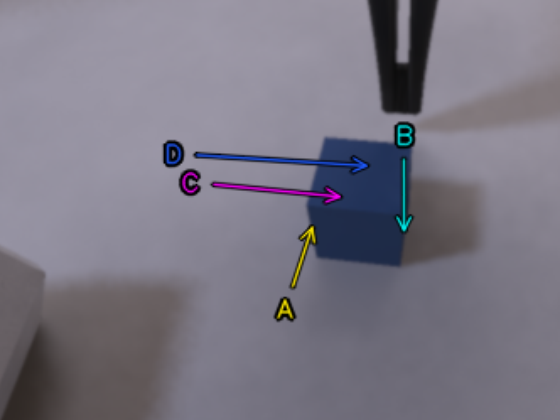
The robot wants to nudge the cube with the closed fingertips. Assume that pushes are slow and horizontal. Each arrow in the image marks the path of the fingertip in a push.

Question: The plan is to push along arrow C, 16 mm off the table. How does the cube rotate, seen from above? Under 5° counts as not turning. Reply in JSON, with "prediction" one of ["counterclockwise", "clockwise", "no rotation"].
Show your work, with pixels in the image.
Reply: The push goes from (213, 184) to (339, 196).
In the image, it goes mostly right.
The center of mass is at (363, 202). Projected to the push's height, it's at (362, 198).
The push's line passes through the center of mass.
Pushing right, through the center of mass, slides it with almost no turn.
Answer: {"prediction": "no rotation"}
